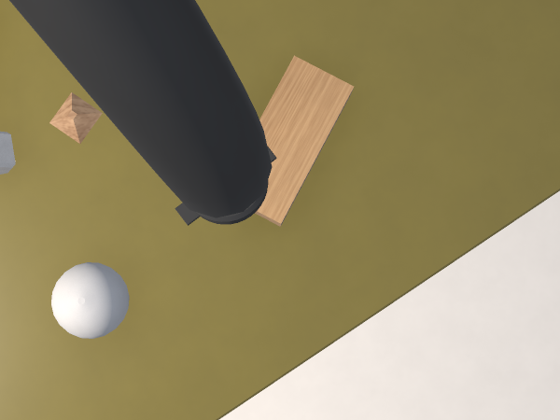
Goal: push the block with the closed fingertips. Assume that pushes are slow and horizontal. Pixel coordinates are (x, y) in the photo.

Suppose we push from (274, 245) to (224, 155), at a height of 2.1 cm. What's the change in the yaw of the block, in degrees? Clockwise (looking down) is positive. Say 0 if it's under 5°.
28

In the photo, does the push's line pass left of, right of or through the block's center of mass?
Left of it

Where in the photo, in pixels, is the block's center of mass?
(287, 142)

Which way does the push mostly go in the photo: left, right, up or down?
up
